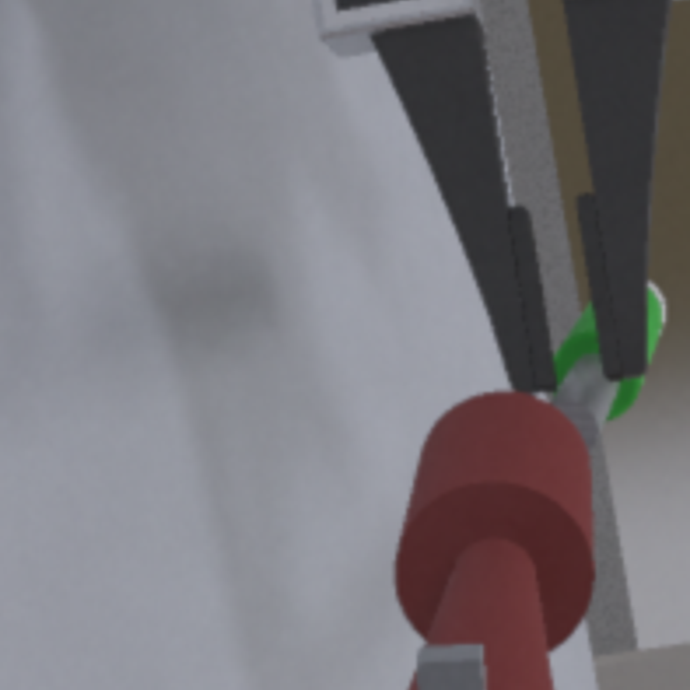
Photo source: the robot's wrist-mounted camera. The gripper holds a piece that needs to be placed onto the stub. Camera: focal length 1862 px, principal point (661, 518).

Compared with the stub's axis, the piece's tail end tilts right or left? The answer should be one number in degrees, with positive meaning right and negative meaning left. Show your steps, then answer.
Leading end at (505, 472)
30 mm back along its center line: (491, 609)
If it were straight, that would be at (449, 565)
The difference has a component of 40.4 px right
At about 14.4 px/mm, that's 40.4 / 14.4 = 2.8 mm
Its tail end leans asin(2.8 / 30) = 5° that way, so its leading end points left
So: 5

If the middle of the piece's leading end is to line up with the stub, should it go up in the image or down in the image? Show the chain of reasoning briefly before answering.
Leading end at (505, 472), stub at (568, 430)
Gap along the axis ≈ 30.0 mm
Pushed straight on, it lands at (543, 408)
Its miss has a component of 21.3 px up in the image
Scale that way ≈ 9.83 px/mm
Offset = 21.3 / 9.83 = 2.2 mm
So: down

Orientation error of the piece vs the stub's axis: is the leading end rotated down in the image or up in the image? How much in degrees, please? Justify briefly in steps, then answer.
Leading end at (505, 472)
30 mm back along its center line: (491, 609)
If it were straight, that would be at (449, 565)
The difference has a component of 45.1 px down in the image
At about 13.95 px/mm, that's 45.1 / 13.95 = 3.2 mm
Its tail end leans asin(3.2 / 30) = 6° that way, so its leading end points up in the image
So: 6° up
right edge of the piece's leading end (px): (591, 470)
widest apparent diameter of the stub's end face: 59 px
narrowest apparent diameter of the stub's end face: 58 px
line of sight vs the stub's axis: 12°
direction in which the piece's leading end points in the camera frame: [-0.05, -0.34, 0.94]
